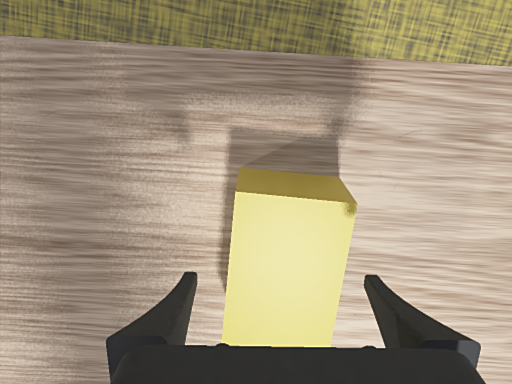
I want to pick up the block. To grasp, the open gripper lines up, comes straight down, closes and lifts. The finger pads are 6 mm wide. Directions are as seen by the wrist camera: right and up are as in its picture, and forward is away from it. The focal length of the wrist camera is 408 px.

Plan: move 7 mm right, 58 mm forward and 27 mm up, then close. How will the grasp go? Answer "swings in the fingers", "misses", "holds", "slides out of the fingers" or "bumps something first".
holds

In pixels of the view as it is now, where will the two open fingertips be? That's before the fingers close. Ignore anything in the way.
[228, 200] and [348, 202]

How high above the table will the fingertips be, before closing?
9 mm
